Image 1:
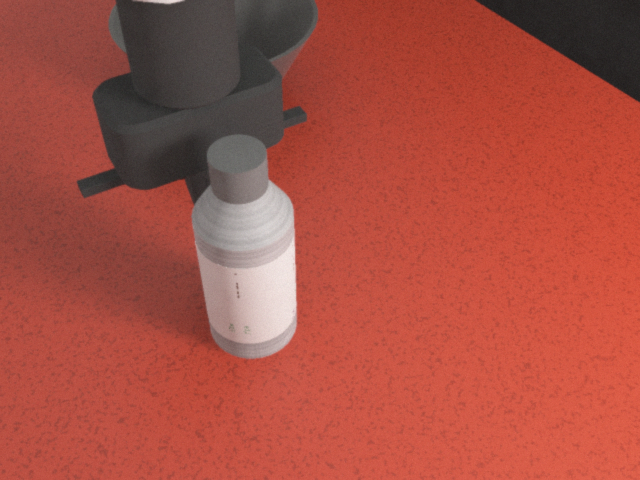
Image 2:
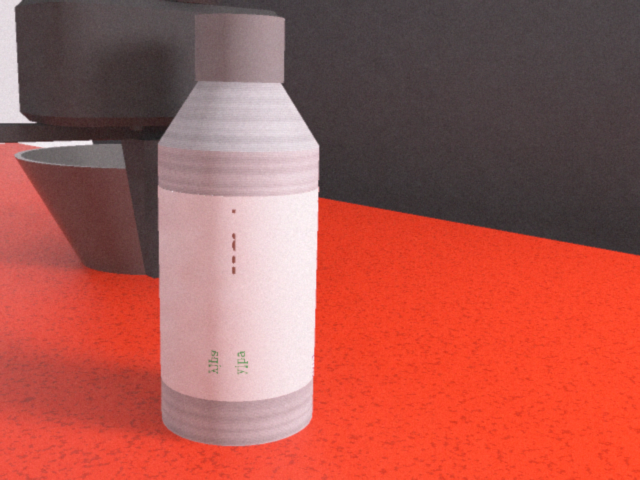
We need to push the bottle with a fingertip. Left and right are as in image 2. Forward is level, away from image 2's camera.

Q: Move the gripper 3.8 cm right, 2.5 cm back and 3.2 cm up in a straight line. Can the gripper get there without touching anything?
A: No
